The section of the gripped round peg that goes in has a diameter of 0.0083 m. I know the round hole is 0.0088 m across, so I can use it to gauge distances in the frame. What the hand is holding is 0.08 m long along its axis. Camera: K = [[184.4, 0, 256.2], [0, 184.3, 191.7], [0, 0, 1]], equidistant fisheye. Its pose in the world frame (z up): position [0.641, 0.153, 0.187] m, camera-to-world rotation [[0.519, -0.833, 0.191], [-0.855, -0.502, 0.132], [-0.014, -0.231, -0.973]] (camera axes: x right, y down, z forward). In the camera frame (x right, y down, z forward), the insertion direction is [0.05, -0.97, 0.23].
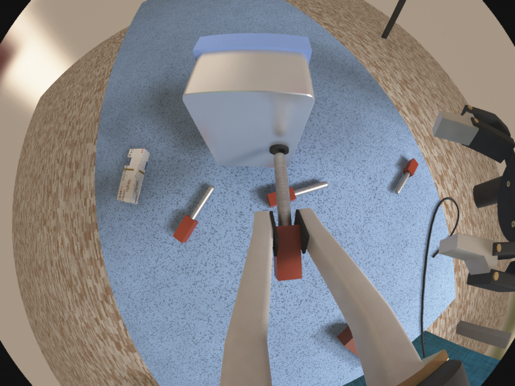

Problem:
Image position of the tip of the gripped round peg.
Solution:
[279, 153]
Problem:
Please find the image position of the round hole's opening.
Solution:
[279, 151]
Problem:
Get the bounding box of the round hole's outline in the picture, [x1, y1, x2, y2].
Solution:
[273, 148, 285, 154]
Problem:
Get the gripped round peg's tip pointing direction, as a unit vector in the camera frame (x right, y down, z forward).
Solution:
[-0.05, -0.97, 0.22]
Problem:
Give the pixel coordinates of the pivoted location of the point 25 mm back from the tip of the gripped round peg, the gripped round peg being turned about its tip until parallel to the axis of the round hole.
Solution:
[278, 189]
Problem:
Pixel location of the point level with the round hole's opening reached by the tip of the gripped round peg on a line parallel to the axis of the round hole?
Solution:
[279, 147]
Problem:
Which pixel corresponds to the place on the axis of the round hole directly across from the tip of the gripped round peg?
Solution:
[279, 157]
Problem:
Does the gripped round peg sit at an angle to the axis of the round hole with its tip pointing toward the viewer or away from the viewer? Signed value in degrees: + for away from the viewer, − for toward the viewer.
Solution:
-1.1
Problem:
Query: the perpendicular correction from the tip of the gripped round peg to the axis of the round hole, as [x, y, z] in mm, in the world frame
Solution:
[0.3, -0.6, -6.9]
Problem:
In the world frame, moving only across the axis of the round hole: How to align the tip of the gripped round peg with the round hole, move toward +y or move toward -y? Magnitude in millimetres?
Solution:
0.6 mm -y
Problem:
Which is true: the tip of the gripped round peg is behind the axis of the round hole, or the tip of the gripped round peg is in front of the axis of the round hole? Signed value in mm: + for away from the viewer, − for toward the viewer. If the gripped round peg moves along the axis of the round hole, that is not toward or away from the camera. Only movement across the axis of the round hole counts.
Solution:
-7.0
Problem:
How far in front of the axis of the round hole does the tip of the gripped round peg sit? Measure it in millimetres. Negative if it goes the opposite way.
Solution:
7.0
